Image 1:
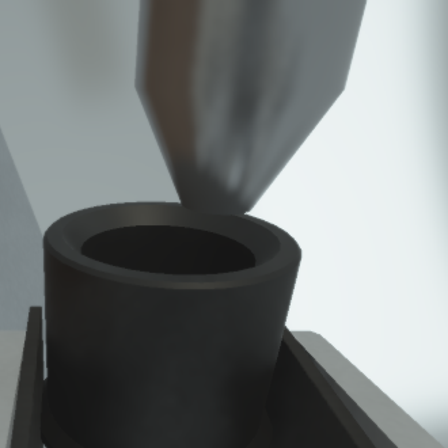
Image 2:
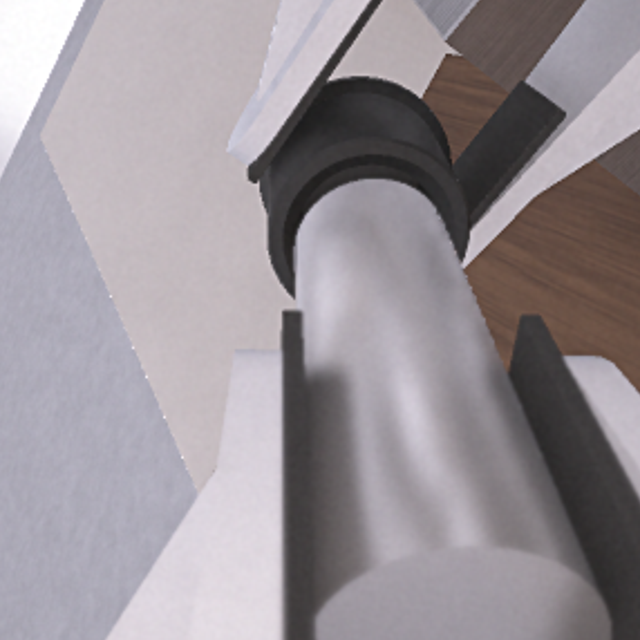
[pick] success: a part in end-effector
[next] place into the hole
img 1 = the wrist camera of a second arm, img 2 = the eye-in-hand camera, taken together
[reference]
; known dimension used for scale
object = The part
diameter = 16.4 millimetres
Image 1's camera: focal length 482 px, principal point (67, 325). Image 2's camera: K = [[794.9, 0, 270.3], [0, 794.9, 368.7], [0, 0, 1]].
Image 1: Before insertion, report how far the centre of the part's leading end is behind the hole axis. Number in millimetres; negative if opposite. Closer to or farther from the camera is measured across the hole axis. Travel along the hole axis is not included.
-2.0

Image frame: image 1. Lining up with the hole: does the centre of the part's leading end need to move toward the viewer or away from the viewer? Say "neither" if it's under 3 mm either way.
neither

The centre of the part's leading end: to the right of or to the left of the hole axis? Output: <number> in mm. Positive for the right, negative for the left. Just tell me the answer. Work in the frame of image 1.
4.2

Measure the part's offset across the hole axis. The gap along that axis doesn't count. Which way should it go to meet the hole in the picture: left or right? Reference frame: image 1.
Left
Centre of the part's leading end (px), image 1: (216, 205)
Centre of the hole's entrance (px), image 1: (167, 233)
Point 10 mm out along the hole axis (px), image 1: (178, 127)
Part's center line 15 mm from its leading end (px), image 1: (245, 12)
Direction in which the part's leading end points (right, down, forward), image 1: [0.00, 0.87, 0.48]
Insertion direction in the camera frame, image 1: [0.00, 0.87, 0.49]
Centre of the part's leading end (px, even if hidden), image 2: (362, 216)
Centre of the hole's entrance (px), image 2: (368, 238)
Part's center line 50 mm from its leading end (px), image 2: (426, 516)
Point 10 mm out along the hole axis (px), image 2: (376, 275)
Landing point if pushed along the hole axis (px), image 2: (360, 204)
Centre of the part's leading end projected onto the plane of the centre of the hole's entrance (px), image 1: (210, 243)
